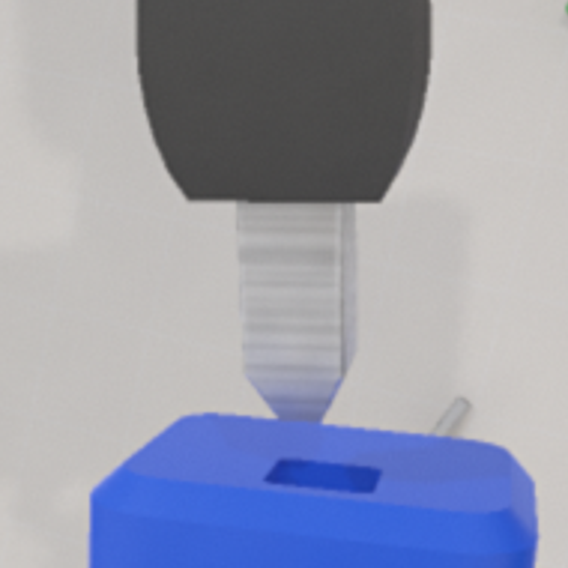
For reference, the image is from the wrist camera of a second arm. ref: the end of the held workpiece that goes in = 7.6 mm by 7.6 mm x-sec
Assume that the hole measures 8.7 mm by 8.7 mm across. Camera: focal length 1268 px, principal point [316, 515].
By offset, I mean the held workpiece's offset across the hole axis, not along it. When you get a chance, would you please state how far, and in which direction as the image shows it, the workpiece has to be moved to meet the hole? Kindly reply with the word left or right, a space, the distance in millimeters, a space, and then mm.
right 2.0 mm
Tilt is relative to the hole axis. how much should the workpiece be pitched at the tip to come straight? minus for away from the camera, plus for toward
+8.6°
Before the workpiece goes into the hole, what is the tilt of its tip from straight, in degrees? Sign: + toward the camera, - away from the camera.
-8.6°
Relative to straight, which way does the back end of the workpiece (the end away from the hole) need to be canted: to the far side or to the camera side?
Far side
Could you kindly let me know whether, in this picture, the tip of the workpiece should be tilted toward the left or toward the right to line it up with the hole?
The tip should be tilted toward the left.
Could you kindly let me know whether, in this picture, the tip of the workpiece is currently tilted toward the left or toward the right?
The tip is tilted toward the right.
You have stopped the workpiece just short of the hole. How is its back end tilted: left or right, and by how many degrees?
Left, 5.5°
